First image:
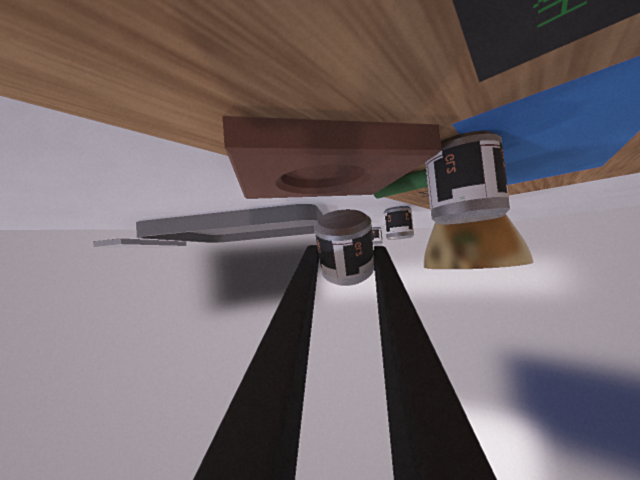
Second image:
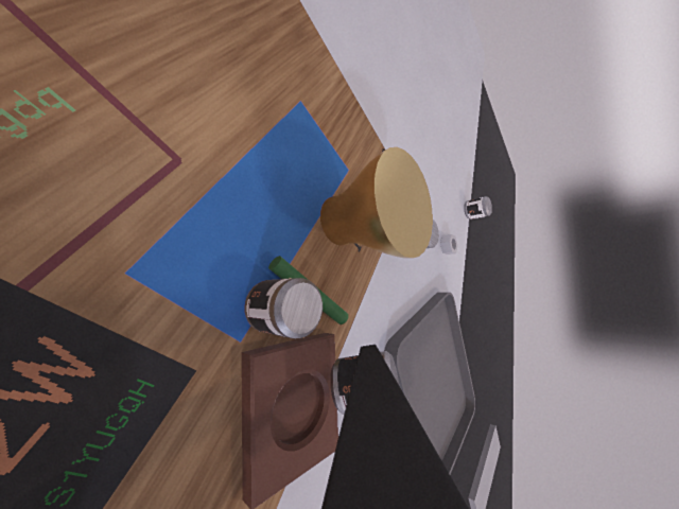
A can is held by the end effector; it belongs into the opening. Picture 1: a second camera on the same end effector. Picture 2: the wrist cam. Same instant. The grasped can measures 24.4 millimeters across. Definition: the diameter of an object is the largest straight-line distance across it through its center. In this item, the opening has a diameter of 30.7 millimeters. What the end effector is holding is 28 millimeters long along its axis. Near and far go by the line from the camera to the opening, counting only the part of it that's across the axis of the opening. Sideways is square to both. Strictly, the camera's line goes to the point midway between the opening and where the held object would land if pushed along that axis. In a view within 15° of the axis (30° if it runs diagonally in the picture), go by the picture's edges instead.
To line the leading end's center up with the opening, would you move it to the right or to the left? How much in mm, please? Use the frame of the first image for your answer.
5.9 mm left

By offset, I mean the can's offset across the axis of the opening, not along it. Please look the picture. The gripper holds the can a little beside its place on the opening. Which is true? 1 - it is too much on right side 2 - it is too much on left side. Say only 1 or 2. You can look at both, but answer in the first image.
1

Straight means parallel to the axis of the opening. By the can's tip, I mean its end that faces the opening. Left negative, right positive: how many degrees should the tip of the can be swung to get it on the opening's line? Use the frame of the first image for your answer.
2°

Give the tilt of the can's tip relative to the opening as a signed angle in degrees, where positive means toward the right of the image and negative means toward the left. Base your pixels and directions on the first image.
-2°

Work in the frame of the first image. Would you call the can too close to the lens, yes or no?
No

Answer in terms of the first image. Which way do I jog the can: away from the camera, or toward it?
toward

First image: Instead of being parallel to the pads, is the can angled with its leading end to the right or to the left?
left

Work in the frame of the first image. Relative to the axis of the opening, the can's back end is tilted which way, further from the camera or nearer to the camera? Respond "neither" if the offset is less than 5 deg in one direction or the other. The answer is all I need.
further
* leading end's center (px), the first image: x=341, y=218
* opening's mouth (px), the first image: x=323, y=181
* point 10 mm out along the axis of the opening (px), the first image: x=325, y=208
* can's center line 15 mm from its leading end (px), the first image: x=345, y=249
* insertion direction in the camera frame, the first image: [-0.09, -1.00, 0.04]
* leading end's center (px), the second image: x=337, y=385
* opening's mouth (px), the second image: x=303, y=408
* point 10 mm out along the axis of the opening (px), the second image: x=316, y=415
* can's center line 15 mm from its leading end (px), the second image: x=368, y=381
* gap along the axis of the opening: 12.0 mm
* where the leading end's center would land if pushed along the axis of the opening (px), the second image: x=321, y=380
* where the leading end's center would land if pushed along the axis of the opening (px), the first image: x=339, y=189
